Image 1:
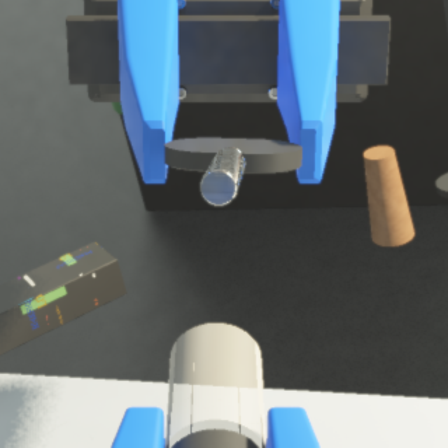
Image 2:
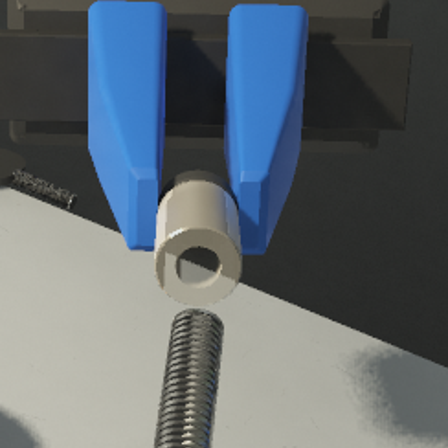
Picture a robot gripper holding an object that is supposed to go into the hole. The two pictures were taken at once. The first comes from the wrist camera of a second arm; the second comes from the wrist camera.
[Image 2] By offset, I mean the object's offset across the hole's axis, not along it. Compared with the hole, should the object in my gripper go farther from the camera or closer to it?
It should go farther from the camera.
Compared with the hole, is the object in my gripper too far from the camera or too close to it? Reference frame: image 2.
It's too close to the camera.
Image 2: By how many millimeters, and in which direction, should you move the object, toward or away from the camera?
9.7 mm away from the camera
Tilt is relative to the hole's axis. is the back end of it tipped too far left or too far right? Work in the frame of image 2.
left
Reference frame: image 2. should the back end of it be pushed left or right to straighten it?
right
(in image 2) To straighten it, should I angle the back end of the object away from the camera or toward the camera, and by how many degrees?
Toward the camera, 19.3 degrees
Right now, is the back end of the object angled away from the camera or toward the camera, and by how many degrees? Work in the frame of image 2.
Away from the camera, 19.3 degrees
